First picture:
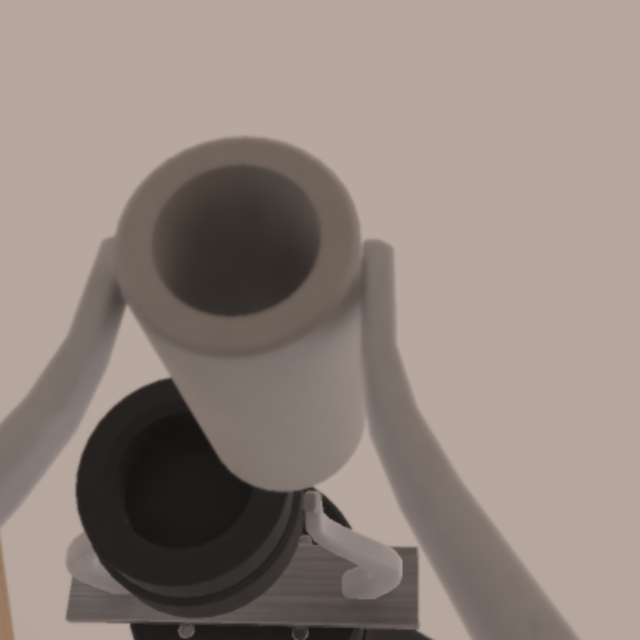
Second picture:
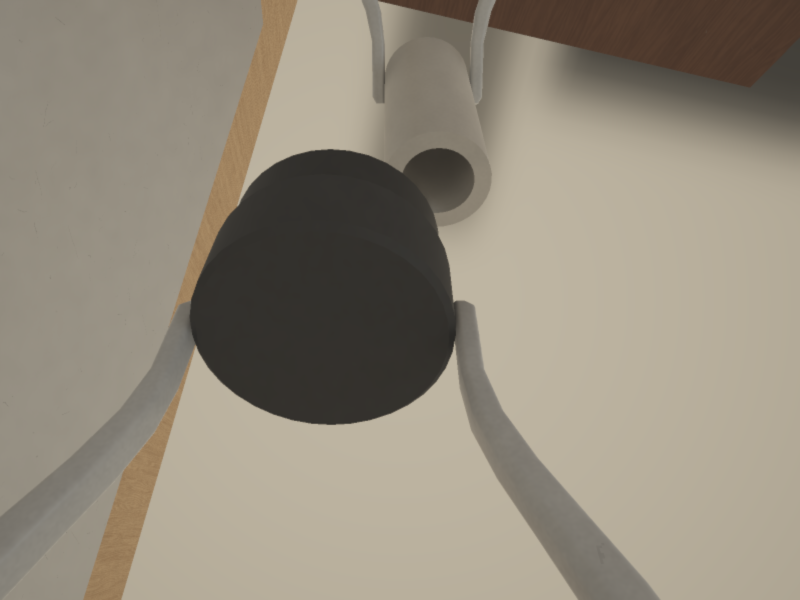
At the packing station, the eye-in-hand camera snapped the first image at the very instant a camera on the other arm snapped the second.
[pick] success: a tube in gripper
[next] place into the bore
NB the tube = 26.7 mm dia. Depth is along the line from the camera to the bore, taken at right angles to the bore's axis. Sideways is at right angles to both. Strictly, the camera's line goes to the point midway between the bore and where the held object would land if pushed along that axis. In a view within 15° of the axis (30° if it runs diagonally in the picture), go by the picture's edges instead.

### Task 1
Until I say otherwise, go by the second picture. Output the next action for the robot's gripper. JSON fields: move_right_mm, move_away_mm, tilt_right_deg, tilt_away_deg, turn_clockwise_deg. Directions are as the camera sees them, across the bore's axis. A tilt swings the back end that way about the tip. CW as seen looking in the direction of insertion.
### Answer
{"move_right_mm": -22.2, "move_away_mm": -1.6, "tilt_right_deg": 1, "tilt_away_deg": 3, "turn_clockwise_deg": 0}
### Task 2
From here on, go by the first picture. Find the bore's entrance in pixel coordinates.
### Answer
(183, 475)
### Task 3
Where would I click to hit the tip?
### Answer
(286, 411)
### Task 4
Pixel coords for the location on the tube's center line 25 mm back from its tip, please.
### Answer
(272, 362)
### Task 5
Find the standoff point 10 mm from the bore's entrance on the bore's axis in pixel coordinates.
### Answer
(174, 460)
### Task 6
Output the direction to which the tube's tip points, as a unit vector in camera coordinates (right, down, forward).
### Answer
[0.02, 0.44, 0.90]
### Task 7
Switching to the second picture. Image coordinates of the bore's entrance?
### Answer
(337, 244)
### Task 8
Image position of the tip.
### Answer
(437, 181)
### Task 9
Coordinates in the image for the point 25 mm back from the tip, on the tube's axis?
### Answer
(432, 135)
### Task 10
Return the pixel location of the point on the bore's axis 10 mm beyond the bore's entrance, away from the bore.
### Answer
(340, 219)
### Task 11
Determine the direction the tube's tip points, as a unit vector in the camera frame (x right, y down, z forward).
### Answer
[0.01, 0.65, -0.76]
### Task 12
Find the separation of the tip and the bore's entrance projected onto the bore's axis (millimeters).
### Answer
32.3
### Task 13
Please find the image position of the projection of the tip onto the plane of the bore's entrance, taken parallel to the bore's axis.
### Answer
(444, 253)
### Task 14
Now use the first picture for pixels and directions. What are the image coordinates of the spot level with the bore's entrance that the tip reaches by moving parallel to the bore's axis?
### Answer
(297, 466)
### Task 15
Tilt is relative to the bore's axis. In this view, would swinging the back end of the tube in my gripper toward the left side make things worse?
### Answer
Yes
